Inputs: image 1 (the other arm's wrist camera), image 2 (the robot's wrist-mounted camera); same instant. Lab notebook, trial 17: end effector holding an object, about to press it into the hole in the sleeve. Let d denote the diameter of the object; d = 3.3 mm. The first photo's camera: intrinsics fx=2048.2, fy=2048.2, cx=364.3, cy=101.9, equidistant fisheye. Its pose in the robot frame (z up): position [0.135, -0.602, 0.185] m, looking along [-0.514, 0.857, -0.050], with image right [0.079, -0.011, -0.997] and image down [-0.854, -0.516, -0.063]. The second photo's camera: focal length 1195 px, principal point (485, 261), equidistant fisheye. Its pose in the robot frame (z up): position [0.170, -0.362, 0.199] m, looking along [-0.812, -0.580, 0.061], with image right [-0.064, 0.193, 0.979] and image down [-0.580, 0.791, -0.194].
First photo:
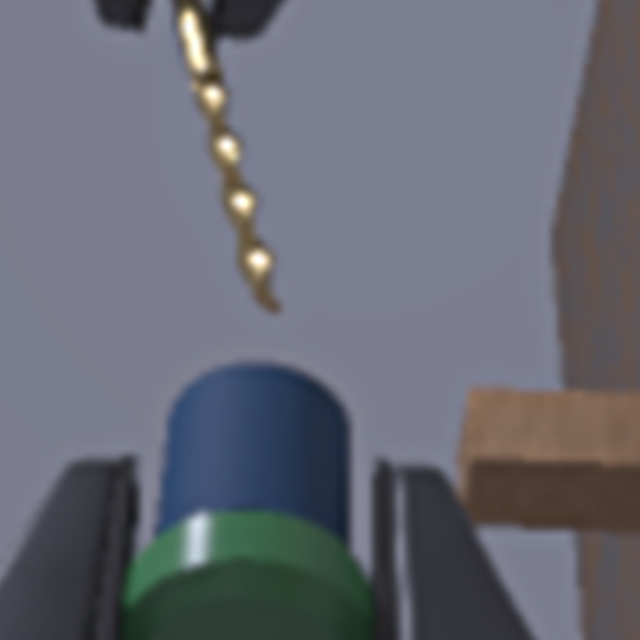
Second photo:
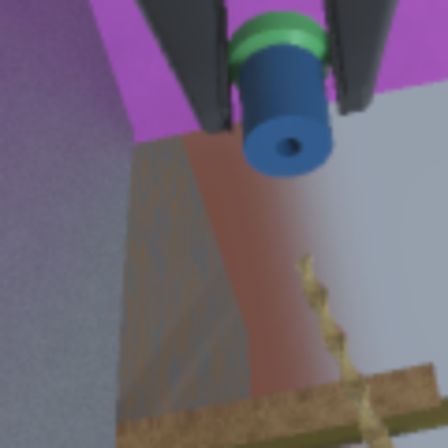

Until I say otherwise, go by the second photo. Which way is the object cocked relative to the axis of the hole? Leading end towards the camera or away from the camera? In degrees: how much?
away, 5°
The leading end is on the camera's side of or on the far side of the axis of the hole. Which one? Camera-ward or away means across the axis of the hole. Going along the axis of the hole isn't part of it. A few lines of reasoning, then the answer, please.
The second photo: leading end at (303, 261), hole at (288, 147)
The first photo: leading end at (267, 302), hole at (259, 433)
Let g be the gap along the axis, d the offset away from the second photo's camera, and s the offset to the right in the second photo
s ≈ 0.3 mm
In the second photo it looks 16.5 mm out along the axis: 0.74 g + 0.68 d = 16.5
In the first photo it looks 10.9 mm out along the axis: 0.65 g - 0.76 d - 0.09 s = 10.9
Solving: g = 19.9 mm, d = 2.6 mm
Answer: far side
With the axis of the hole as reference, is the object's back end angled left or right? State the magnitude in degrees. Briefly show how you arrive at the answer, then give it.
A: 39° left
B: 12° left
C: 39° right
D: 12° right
Leading end at (303, 261)
30 mm back along its center line: (371, 425)
If it were straight, that would be at (326, 445)
The difference has a component of 46.9 px right
At about 7.73 px/mm, that's 46.9 / 7.73 = 6.1 mm
Its back end leans asin(6.1 / 30) = 12° that way, so its leading end points left
Answer: D
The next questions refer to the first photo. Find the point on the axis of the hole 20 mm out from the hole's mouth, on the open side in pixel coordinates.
(268, 276)
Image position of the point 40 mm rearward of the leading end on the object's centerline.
(198, 41)
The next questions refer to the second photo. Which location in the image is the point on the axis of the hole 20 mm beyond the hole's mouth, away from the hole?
(300, 251)
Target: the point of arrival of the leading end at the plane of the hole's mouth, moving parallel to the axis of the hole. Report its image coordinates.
(291, 159)
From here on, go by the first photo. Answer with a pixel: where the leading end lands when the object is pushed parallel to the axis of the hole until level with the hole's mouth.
(258, 460)
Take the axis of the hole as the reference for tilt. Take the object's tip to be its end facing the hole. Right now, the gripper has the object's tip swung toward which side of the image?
Right
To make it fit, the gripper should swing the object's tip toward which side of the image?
Left
